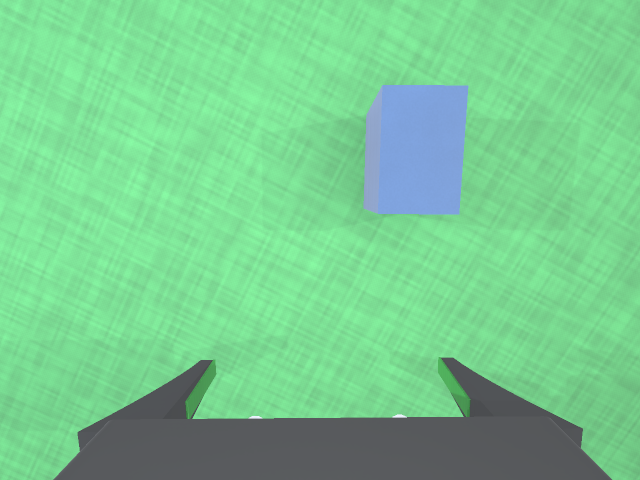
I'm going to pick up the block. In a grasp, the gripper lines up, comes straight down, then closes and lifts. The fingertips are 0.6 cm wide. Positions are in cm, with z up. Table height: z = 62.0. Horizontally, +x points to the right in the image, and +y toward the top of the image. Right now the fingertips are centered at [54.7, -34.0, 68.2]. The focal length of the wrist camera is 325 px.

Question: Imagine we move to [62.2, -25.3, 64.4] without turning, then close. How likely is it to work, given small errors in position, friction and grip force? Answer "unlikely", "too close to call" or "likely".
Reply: unlikely
